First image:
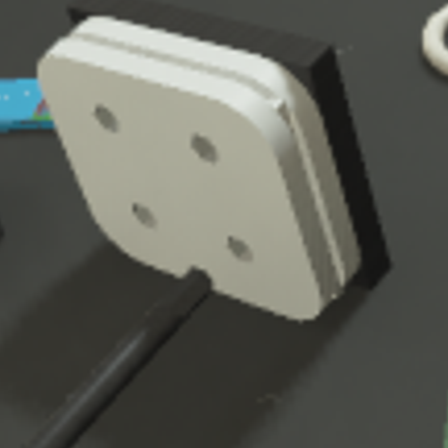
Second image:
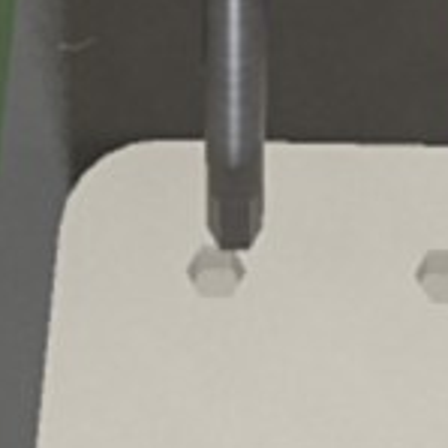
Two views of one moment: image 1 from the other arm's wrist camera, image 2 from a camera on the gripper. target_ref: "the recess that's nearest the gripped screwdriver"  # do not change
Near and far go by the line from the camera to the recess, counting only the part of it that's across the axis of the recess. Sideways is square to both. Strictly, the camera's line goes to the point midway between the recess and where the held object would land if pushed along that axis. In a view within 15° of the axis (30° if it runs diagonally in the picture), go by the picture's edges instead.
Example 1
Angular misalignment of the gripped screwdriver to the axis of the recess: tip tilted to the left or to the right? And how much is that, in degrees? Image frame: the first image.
0°

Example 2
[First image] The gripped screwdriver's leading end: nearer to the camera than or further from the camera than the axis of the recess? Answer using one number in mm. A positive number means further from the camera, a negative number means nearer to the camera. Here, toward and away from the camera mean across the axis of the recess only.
1.4

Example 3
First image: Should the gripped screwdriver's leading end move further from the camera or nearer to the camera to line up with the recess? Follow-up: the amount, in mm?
1.4 mm nearer
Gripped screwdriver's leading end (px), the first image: (203, 277)
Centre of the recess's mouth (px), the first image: (240, 250)
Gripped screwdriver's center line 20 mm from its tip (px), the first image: (136, 350)
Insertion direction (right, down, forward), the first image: [0.47, -0.63, 0.61]
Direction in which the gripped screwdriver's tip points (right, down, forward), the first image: [0.47, -0.63, 0.61]
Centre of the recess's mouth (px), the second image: (215, 270)
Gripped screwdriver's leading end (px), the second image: (234, 228)
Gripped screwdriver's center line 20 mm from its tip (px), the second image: (234, 122)
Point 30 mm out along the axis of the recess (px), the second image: (214, 115)
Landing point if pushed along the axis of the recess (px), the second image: (234, 271)
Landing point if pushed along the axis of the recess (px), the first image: (232, 247)

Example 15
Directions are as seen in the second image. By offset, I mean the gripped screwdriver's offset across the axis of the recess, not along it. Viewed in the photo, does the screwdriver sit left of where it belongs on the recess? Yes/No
No

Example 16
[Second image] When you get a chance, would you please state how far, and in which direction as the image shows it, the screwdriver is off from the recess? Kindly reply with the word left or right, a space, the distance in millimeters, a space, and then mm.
right 2.1 mm
